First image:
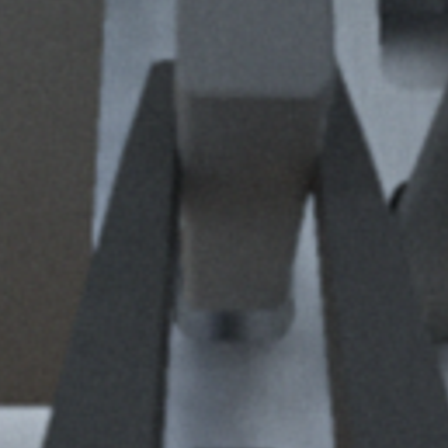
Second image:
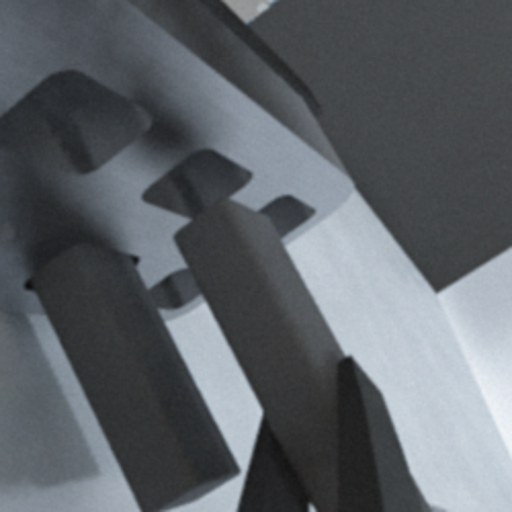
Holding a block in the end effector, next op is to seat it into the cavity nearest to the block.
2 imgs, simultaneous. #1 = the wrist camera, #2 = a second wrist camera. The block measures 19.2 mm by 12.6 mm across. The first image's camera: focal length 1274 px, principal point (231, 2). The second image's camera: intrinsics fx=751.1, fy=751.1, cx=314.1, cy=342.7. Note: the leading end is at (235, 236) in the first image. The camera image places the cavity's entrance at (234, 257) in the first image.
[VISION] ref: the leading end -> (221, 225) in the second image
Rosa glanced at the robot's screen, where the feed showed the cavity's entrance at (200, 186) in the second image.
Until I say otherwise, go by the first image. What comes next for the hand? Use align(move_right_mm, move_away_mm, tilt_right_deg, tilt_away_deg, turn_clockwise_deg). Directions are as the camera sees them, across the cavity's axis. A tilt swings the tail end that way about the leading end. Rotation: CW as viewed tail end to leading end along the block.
align(0.0, -0.2, 0, 0, 0)

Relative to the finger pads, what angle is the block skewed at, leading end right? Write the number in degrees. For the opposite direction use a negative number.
-1

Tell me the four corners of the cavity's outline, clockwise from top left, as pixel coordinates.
(176, 177), (291, 178), (295, 342), (172, 342)

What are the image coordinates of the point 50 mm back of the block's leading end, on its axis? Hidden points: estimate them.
(248, 70)

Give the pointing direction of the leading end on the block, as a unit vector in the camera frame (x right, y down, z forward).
[-0.02, 0.47, 0.88]

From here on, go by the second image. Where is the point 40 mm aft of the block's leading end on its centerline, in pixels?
(327, 421)

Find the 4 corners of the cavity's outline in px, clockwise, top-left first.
(133, 198), (204, 143), (259, 176), (196, 221)

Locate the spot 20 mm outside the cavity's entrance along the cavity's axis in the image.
(250, 278)

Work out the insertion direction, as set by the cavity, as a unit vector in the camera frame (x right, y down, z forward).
[-0.48, -0.86, 0.20]

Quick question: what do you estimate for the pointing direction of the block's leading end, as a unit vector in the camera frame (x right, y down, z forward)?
[-0.47, -0.86, 0.20]

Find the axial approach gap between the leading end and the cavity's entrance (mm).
8.6 mm

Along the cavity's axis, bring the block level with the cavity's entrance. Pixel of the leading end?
(200, 186)

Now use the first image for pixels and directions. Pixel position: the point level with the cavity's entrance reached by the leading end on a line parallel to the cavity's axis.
(234, 256)
